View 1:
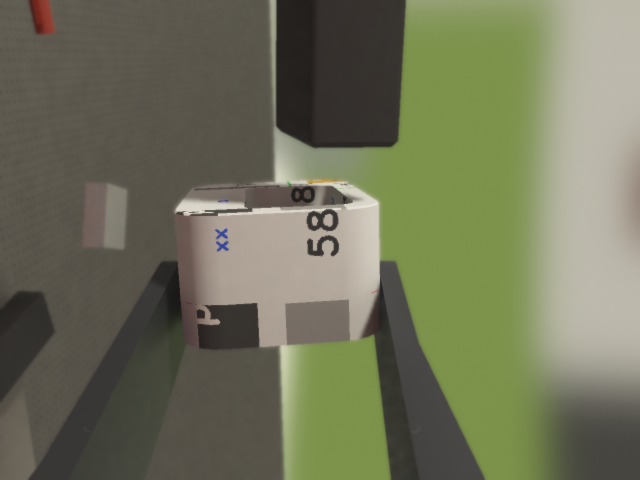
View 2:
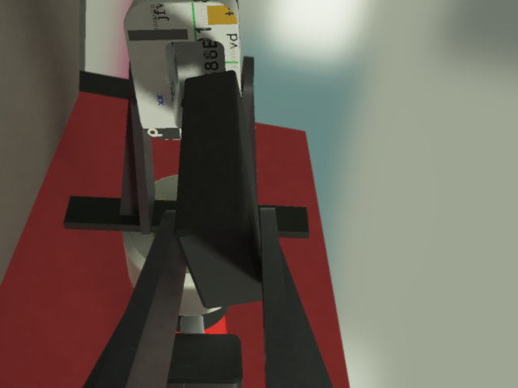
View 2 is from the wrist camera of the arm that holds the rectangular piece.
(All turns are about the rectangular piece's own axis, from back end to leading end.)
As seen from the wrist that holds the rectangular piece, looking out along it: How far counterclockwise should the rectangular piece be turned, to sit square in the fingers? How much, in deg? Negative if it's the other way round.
-8
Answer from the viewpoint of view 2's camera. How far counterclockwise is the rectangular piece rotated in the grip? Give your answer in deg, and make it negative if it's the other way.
8
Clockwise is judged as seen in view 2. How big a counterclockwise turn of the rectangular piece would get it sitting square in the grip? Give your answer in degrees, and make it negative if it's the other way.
-8
